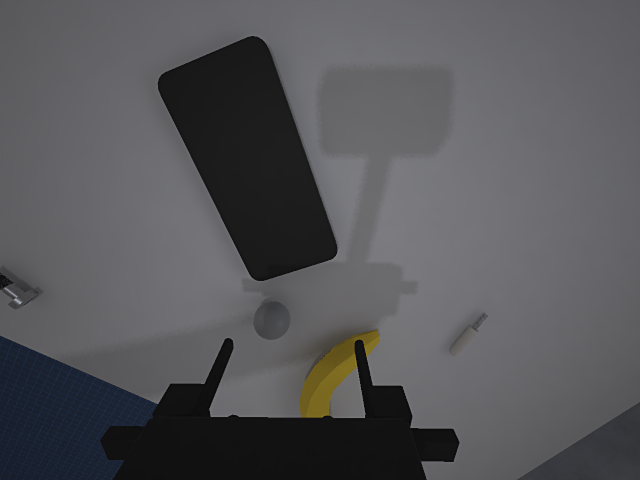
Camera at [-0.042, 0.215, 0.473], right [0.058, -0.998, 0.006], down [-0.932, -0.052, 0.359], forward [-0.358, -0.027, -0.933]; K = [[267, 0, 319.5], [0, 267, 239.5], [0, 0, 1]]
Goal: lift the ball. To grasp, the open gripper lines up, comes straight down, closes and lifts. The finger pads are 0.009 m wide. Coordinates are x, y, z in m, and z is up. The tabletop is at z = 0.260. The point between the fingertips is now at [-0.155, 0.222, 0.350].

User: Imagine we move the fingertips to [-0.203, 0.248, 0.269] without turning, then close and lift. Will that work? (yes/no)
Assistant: yes
